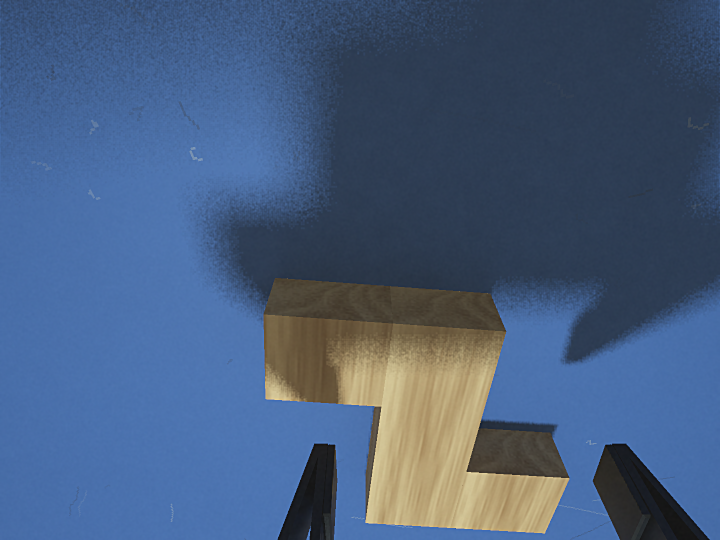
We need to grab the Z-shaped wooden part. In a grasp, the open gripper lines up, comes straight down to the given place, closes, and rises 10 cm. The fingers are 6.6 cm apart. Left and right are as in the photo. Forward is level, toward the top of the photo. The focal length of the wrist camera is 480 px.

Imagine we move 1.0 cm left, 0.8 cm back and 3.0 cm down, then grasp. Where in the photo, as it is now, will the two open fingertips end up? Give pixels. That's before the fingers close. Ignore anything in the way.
(309, 398) and (517, 398)

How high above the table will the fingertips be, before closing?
0.5 cm

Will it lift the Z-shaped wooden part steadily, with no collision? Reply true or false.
true

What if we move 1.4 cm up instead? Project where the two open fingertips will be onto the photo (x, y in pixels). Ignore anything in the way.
(333, 515) and (624, 516)

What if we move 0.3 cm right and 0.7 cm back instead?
(348, 480) and (602, 480)

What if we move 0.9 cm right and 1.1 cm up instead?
(371, 501) and (654, 502)

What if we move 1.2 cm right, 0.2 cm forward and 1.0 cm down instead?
(382, 426) and (628, 426)

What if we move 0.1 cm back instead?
(336, 463) and (597, 463)
